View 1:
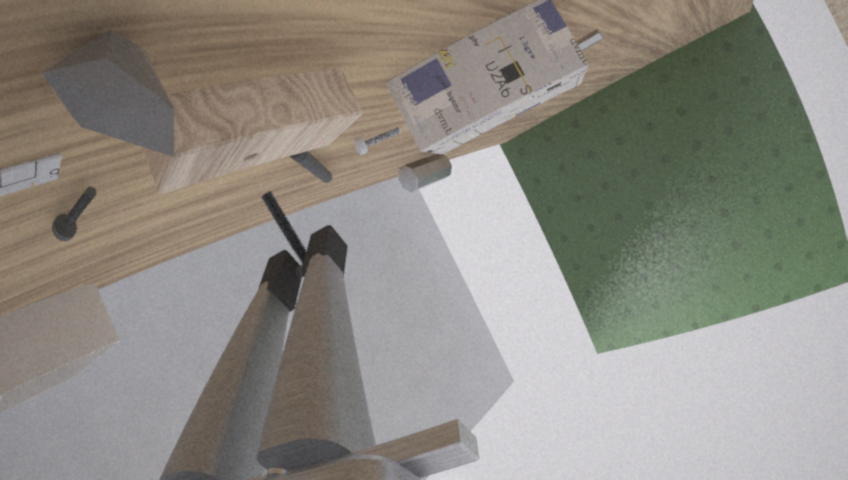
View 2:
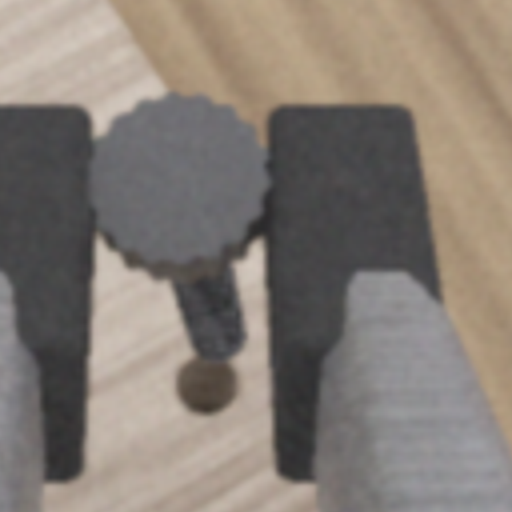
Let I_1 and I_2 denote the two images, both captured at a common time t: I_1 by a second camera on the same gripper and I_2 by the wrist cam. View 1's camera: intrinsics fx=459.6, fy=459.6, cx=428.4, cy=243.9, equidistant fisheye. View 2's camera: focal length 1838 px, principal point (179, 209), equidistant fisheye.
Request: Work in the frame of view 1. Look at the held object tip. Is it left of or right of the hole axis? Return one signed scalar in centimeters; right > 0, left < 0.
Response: -0.04
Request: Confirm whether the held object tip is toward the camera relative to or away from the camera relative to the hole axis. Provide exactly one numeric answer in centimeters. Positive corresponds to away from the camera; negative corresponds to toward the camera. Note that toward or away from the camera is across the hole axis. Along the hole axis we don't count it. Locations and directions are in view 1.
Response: 0.04
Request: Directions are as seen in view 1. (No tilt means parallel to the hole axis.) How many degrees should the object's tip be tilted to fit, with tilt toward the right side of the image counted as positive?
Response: 6°
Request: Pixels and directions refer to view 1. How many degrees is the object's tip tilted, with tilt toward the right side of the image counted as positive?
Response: -6°
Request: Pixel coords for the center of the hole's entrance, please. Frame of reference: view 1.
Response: (251, 157)
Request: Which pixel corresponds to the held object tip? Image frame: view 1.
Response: (266, 194)
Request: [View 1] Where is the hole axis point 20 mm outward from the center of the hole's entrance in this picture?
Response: (271, 202)
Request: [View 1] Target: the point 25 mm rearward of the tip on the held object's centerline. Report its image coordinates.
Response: (299, 249)
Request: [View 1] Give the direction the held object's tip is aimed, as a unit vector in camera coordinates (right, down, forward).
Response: [-0.53, -0.84, -0.05]
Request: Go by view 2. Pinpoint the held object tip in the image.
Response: (217, 335)
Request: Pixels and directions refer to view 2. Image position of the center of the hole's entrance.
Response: (207, 383)
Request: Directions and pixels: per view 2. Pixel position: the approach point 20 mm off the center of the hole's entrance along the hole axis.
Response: (210, 323)
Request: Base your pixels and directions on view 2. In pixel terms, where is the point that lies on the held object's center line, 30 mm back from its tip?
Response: (183, 202)
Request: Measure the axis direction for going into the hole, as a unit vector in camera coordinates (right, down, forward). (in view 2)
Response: [0.00, 0.33, 0.95]
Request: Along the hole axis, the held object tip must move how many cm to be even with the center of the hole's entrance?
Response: 1.59 cm
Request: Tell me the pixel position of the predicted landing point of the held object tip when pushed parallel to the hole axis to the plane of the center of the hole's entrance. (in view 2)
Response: (214, 381)
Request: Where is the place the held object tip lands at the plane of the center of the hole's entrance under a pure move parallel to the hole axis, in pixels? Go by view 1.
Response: (250, 158)
